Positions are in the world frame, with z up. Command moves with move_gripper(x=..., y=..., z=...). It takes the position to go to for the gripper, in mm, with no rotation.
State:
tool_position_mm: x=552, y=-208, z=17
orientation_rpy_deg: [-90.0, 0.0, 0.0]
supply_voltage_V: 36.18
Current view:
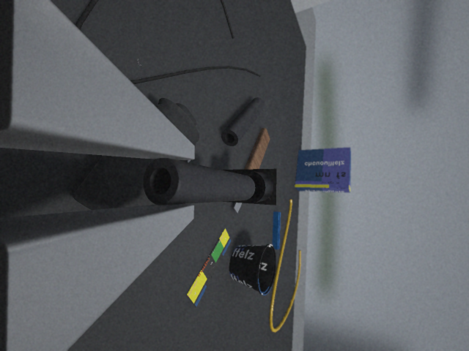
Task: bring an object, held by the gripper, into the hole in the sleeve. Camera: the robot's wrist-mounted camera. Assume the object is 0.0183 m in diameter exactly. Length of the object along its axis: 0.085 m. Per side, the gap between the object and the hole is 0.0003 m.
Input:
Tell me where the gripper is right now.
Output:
x=552, y=-208, z=17
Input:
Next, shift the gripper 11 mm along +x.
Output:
move_gripper(x=563, y=-208, z=17)
